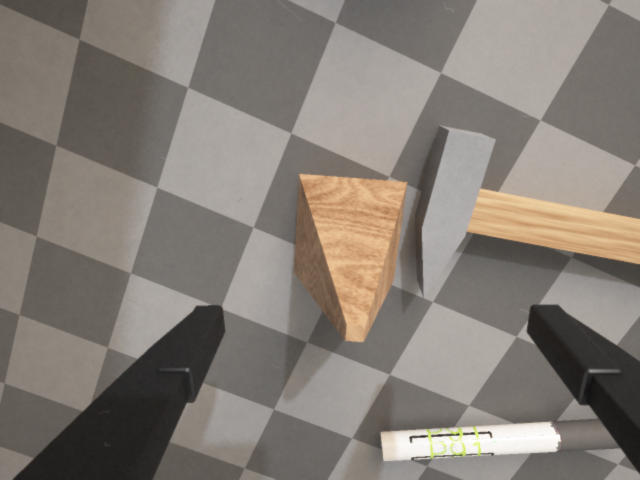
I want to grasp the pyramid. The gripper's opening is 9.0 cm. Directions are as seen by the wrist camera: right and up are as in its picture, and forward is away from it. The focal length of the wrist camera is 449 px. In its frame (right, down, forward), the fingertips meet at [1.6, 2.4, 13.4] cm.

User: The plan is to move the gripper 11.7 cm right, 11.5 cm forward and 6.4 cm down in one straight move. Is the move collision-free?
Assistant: Yes.
